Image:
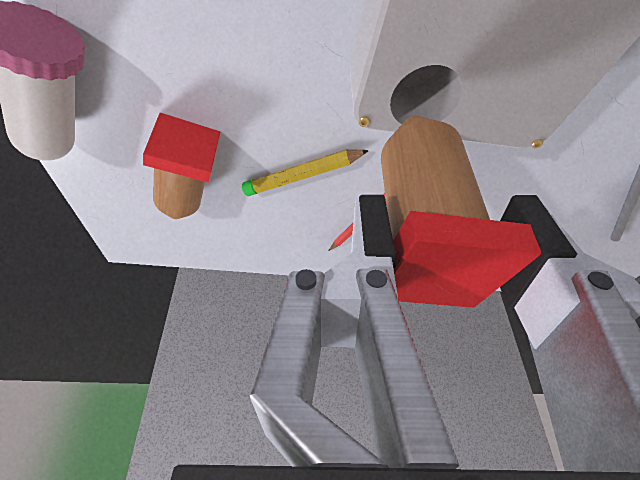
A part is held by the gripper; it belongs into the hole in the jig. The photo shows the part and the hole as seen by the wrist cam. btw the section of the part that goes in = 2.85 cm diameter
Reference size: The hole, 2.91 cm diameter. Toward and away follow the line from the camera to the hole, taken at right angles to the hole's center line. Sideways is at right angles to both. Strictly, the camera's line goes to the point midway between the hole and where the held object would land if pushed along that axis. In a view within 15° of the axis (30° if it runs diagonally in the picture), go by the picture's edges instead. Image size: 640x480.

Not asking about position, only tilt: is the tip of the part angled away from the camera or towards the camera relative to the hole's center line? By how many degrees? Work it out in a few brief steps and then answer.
Tip at (413, 125)
50 mm back along its center line: (437, 226)
If it were straight, that would be at (439, 230)
The difference has a component of 3.7 px towards the camera
At about 1.79 px/mm, that's 3.7 / 1.79 = 2.1 mm
Its tail end leans asin(2.1 / 50) = 2° that way, so its tip points away from the camera
=> Away, 2°
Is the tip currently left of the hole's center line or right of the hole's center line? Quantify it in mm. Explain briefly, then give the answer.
Tip at (413, 125), hole at (425, 99)
Gap along the axis ≈ 16.4 mm
Pushed straight in, it lands at (407, 99)
Its miss has a component of 17.7 px left
Scale that way ≈ 2.59 px/mm
Offset = 17.7 / 2.59 = 6.8 mm
=> Left, 6.8 mm
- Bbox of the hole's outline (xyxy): [390, 64, 462, 127]
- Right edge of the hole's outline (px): (462, 85)
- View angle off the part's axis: 38°
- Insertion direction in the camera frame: [-0.01, -0.83, 0.55]
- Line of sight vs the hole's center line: 37°
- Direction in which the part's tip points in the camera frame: [0.02, -0.81, 0.58]
